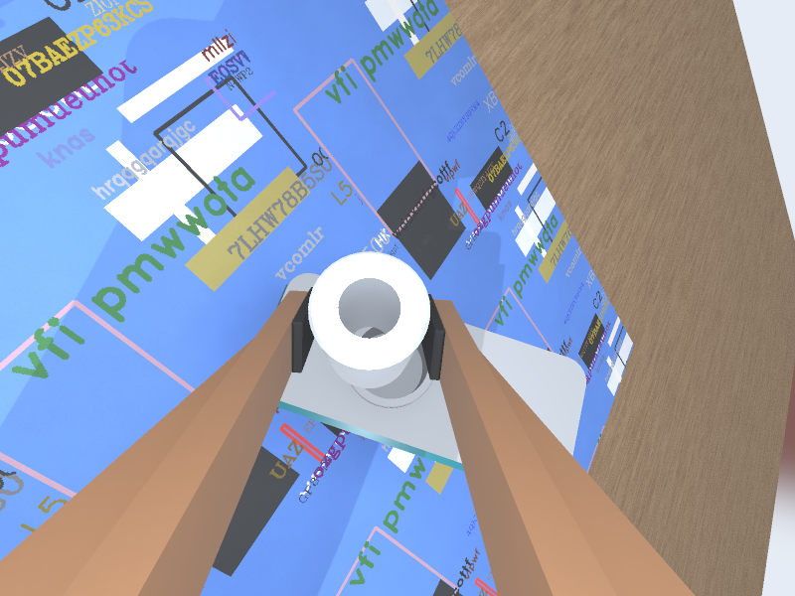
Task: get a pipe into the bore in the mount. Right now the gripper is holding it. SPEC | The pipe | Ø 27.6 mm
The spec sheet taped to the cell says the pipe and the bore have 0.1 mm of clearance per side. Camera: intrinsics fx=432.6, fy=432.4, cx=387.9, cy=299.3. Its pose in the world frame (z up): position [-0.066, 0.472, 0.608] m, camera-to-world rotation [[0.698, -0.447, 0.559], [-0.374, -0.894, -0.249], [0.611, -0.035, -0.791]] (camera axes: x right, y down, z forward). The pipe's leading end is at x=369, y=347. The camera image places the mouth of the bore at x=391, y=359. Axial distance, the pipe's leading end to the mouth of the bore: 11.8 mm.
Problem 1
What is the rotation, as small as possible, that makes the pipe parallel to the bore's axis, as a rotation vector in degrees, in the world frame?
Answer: [0, 0, 0]

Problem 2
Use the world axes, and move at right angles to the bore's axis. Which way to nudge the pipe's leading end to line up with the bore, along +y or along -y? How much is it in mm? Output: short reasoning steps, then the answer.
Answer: Move right ≈ 8.1 mm, along [0.72, -0.40, 0.57]
Move toward the bottom of the picture ≈ 2.5 mm, along [-0.59, -0.79, 0.19]
y: 8.1 × -0.4 + 2.5 × -0.79 = -5.2 mm
Answer: -y, 5.2 mm

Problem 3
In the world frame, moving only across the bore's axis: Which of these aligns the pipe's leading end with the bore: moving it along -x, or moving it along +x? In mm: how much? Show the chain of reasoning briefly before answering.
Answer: Move right ≈ 8.1 mm, along [0.72, -0.40, 0.57]
Move toward the bottom of the picture ≈ 2.5 mm, along [-0.59, -0.79, 0.19]
x: 8.1 × 0.72 + 2.5 × -0.59 = 4.4 mm
Answer: +x, 4.4 mm

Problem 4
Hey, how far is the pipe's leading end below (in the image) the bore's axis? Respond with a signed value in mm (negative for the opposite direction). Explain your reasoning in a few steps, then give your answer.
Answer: Tip at x=369, y=347, bore at x=391, y=359
Gap along the axis ≈ 11.8 mm
Pushed straight in, it lands at x=369, y=352
Its miss has a component of 6.9 px toward the top of the picture
Scale that way ≈ 2.73 px/mm
Offset = 6.9 / 2.73 = 2.5 mm
Answer: -2.5

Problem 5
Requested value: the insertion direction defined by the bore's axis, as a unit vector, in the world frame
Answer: [0.38, -0.47, -0.80]

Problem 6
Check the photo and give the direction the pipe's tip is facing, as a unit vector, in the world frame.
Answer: [0.38, -0.47, -0.80]
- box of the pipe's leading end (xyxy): [328, 307, 409, 388]
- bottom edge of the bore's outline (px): x=391, y=398
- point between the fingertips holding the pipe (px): x=370, y=310
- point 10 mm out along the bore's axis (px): x=392, y=355
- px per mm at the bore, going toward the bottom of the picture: 2.7
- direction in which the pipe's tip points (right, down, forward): [-0.04, 0.28, 0.96]
